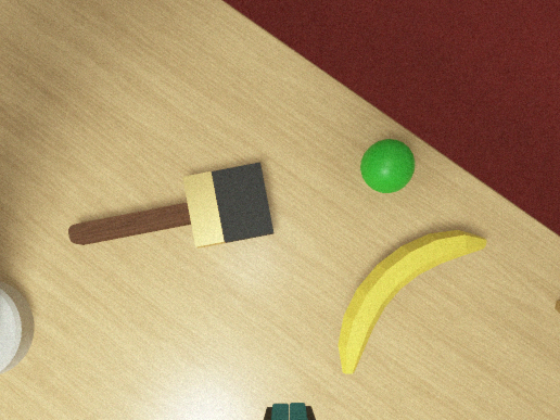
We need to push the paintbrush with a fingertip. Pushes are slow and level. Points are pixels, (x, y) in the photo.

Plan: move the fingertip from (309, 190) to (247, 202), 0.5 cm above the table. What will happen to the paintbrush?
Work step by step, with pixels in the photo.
In the photo, it goes mostly left.
The center of mass is at (195, 212).
The push's line passes through the center of mass.
Pushing left, through the center of mass, slides it with almost no turn.
Answer: It slides along with almost no turn.
